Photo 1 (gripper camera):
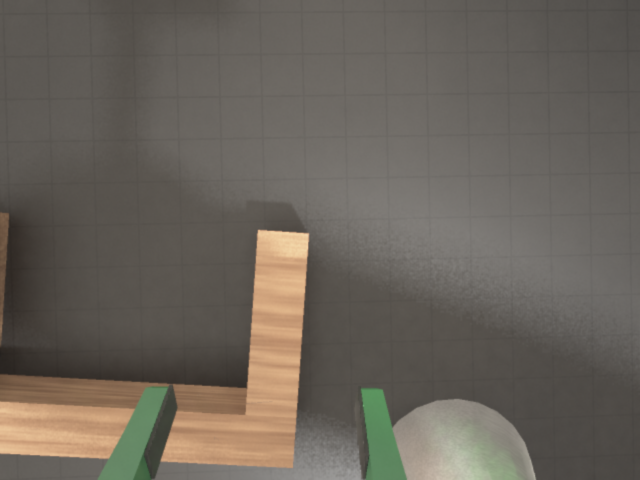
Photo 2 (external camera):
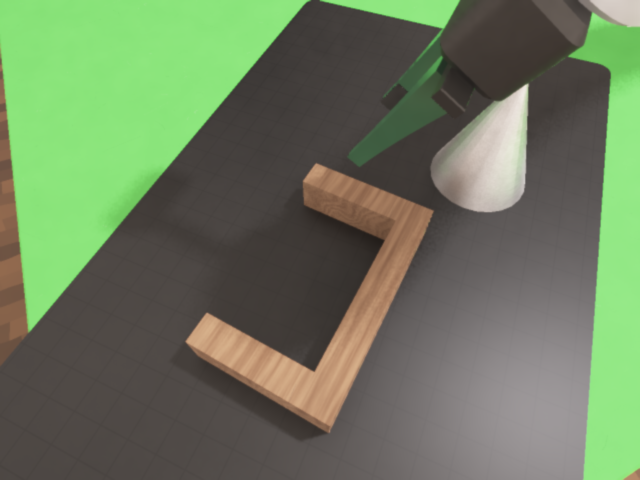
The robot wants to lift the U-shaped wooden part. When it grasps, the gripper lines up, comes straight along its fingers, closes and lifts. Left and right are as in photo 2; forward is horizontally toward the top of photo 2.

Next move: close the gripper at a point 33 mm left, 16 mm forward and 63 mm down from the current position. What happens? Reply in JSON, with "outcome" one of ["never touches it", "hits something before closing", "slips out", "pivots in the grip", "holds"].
{"outcome": "holds"}
